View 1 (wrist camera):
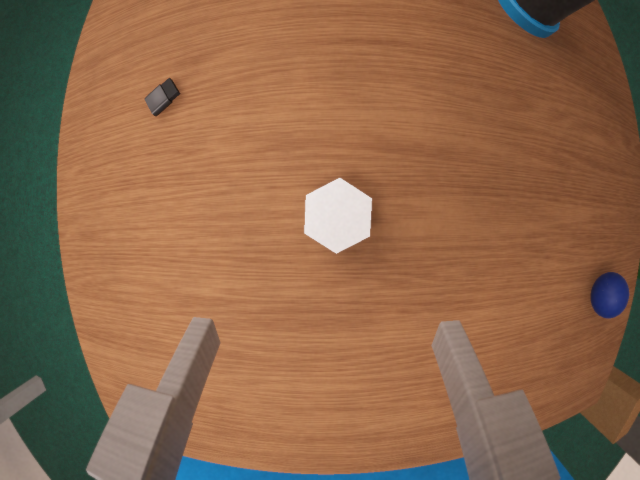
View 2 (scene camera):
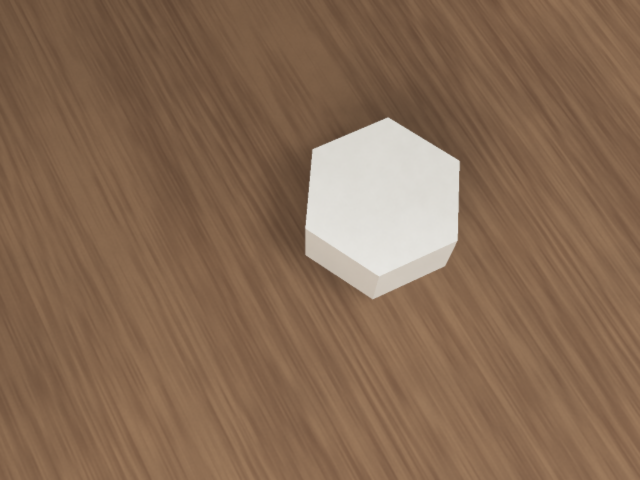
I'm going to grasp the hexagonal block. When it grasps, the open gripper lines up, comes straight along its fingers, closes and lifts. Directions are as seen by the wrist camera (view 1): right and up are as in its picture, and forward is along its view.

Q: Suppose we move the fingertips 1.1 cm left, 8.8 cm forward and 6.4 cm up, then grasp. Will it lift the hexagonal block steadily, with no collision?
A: Yes
